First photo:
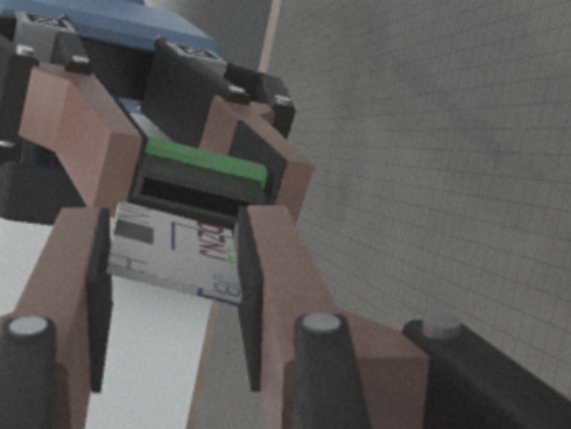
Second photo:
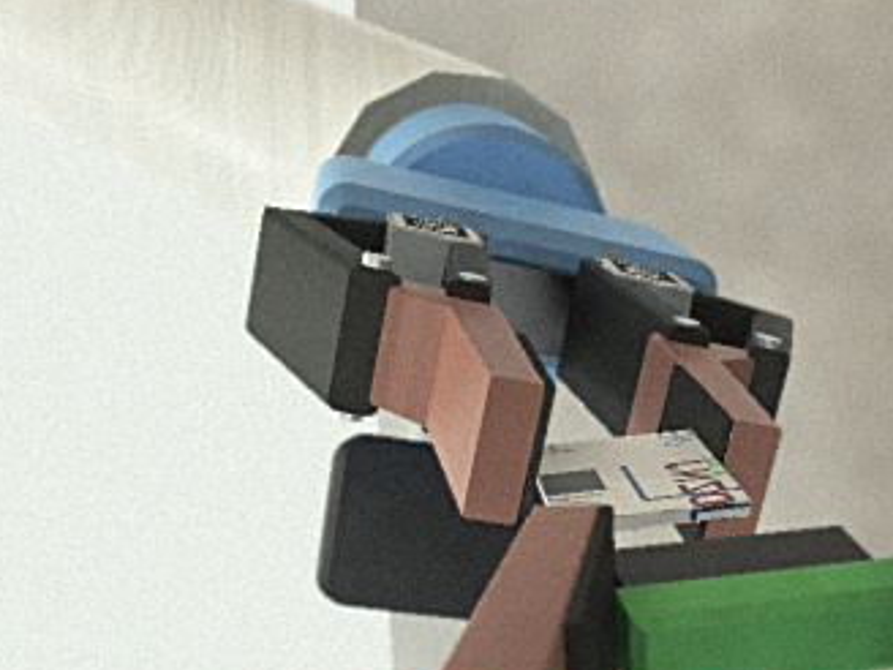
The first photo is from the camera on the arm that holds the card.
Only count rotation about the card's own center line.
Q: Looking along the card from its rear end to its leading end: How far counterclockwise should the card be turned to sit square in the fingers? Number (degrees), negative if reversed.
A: 16
